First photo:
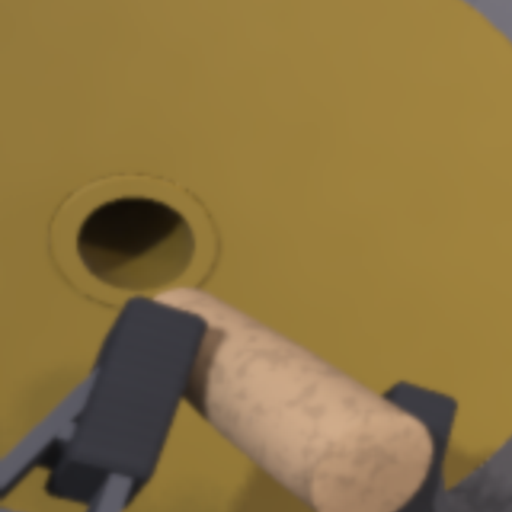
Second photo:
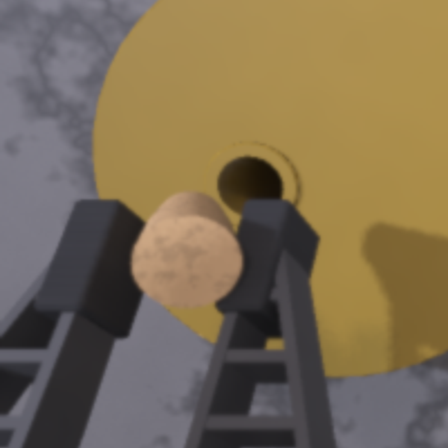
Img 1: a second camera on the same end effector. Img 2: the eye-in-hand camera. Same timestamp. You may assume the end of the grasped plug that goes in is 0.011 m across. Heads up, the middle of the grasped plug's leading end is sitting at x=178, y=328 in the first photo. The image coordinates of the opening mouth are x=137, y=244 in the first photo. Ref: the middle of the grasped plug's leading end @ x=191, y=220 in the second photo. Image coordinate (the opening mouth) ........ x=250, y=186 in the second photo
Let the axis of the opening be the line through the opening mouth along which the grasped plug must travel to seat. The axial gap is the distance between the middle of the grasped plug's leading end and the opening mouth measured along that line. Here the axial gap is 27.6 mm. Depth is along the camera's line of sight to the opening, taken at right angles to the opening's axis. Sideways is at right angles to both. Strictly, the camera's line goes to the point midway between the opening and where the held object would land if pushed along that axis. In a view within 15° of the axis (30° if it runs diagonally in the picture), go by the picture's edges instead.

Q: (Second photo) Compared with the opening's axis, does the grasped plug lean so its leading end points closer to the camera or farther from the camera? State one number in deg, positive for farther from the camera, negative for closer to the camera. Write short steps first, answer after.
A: Leading end at x=191, y=220
30 mm back along its center line: x=188, y=258
If it were straight, that would be at x=93, y=267
The difference has a component of 77.3 px closer to the camera
At about 8.4 px/mm, that's 77.3 / 8.4 = 9.2 mm
Its tail end leans asin(9.2 / 30) = 18° that way, so its leading end points farther from the camera
Final answer: 18
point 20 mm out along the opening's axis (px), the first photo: x=168, y=297
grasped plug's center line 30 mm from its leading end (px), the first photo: x=358, y=459
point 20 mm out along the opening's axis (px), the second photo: x=209, y=205
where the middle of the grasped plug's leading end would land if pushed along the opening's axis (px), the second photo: x=251, y=191
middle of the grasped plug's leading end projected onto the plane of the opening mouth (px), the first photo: x=134, y=251
